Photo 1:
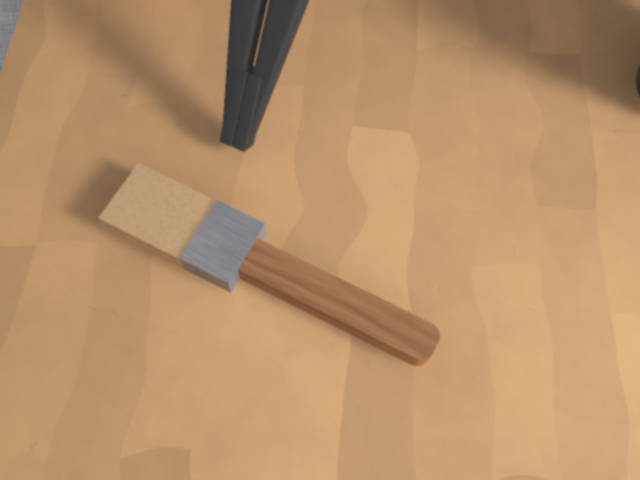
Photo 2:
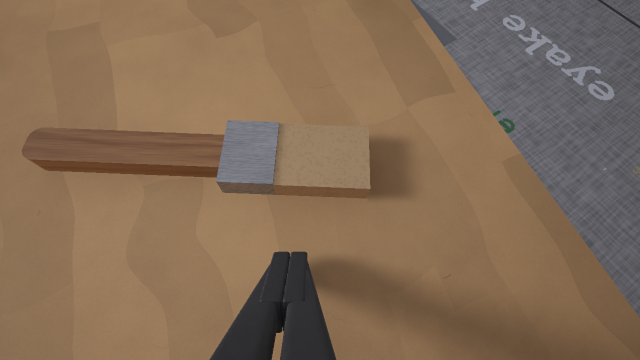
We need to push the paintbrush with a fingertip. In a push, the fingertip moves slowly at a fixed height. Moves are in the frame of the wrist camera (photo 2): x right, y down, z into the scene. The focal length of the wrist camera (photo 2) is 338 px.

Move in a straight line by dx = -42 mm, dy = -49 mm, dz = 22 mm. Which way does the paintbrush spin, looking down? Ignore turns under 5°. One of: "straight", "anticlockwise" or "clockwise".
straight
